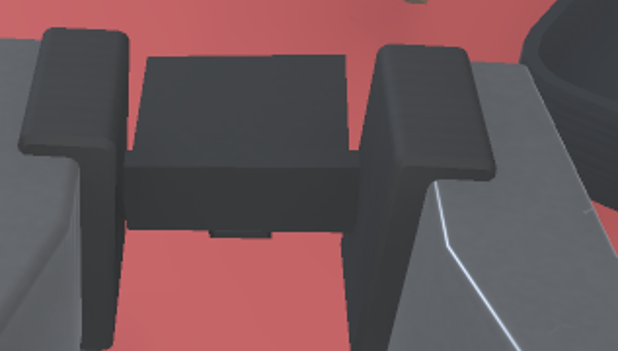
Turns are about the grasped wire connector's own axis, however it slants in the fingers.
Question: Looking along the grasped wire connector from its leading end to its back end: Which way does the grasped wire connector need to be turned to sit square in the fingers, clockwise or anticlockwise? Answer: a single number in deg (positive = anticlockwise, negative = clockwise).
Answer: 6
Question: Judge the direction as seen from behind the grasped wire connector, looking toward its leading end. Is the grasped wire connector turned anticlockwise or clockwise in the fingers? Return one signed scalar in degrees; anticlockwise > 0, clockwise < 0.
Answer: 6
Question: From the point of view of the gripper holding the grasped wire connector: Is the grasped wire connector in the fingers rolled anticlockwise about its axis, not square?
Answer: Yes
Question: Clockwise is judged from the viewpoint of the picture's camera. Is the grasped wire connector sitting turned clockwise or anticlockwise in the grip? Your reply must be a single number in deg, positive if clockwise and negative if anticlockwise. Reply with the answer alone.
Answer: -6
